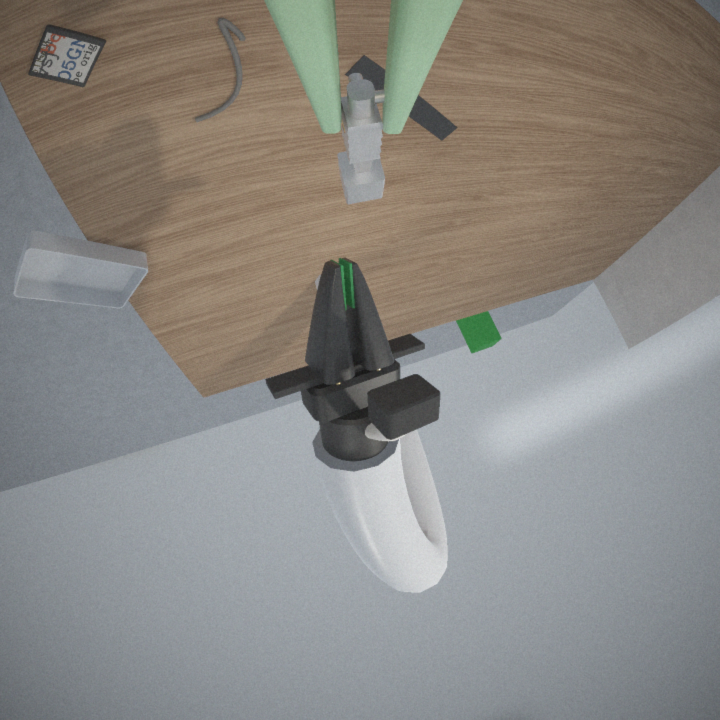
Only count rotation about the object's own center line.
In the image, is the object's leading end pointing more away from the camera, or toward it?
away
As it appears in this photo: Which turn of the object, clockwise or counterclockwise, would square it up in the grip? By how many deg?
clockwise, 12.6 degrees
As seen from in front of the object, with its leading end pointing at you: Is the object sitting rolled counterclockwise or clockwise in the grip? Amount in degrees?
clockwise, 12.6 degrees
